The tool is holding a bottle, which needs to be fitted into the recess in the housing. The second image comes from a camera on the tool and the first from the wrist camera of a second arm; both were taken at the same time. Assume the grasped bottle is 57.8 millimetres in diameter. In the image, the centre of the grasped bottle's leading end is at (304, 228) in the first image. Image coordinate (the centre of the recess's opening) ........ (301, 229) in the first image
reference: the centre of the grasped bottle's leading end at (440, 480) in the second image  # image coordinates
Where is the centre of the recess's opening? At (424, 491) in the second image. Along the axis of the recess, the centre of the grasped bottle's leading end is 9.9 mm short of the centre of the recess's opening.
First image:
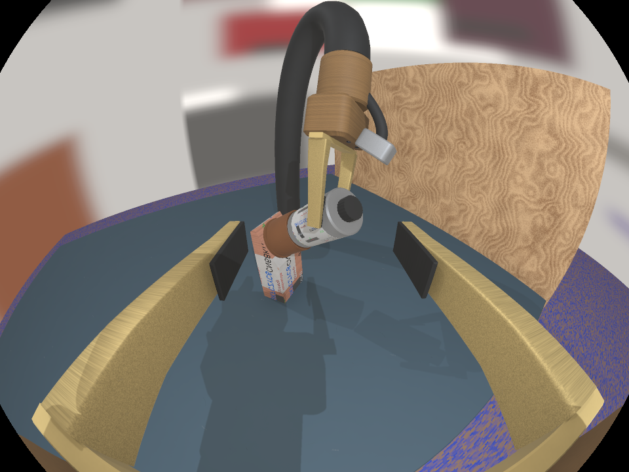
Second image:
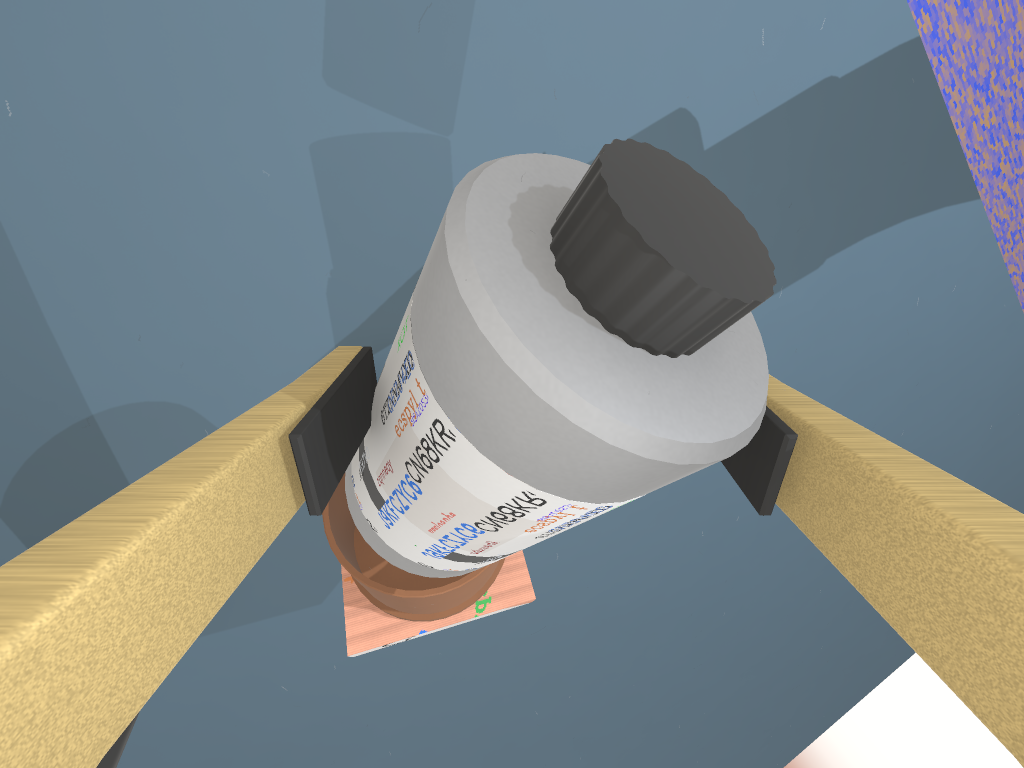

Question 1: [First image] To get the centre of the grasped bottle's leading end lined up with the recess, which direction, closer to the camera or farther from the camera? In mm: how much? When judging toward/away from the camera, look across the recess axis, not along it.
Farther, 5.7 mm
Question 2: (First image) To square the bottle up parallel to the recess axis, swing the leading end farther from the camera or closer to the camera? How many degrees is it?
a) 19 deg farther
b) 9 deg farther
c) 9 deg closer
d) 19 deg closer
d
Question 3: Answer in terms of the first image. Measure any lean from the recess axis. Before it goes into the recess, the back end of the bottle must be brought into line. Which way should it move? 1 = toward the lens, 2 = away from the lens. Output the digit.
2
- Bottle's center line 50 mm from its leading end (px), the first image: (323, 220)
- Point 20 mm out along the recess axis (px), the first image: (311, 225)
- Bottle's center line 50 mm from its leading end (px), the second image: (506, 410)
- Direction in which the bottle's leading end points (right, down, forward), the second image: [-0.43, 0.49, 0.76]
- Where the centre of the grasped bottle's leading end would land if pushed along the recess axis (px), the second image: (441, 490)
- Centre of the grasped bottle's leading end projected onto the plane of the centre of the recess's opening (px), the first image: (299, 230)
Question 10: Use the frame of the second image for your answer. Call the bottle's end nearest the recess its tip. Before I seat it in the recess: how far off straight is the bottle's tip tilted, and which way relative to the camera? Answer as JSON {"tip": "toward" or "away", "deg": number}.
{"tip": "away", "deg": 4}
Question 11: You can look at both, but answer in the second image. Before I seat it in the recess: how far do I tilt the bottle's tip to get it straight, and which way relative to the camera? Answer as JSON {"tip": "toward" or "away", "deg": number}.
{"tip": "toward", "deg": 4}
